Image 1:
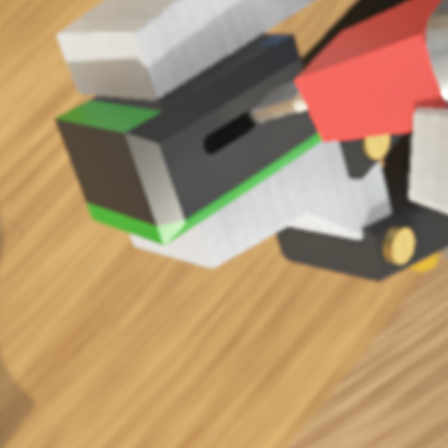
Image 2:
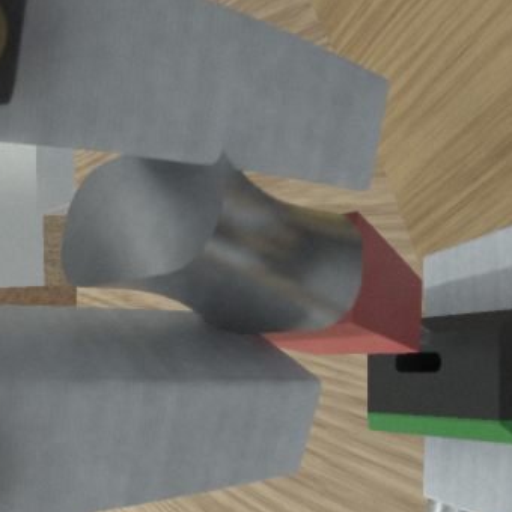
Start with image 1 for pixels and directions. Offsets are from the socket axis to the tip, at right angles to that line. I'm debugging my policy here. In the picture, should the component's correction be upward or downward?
Downward

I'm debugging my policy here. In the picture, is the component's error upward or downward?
Upward

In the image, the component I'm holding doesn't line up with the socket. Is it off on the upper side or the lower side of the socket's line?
upper

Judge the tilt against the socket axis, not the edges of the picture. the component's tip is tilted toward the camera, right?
yes

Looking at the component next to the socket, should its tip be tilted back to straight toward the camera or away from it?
Its tip should be tilted back away from the camera.

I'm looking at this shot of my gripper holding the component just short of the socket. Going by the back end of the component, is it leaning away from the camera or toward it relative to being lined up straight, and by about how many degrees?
Away from the camera, 11°

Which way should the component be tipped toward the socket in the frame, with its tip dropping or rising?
rising

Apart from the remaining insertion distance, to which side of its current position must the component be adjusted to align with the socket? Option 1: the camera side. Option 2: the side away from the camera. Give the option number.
1

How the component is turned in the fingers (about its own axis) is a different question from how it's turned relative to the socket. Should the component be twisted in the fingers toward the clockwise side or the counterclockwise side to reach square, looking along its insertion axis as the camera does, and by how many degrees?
the clockwise side, 24 degrees

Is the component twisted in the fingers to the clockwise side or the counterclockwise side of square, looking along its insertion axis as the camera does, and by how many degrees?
the counterclockwise side, 24 degrees
